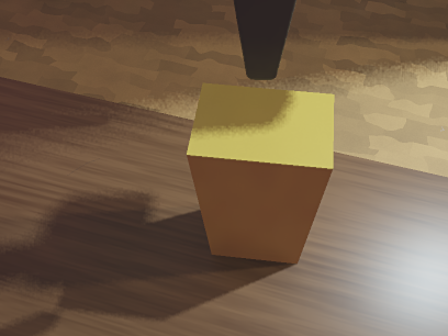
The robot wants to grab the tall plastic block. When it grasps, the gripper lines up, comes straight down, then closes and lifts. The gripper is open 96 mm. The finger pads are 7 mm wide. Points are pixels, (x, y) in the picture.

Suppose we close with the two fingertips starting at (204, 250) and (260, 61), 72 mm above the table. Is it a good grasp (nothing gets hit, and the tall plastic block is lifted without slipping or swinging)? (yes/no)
yes
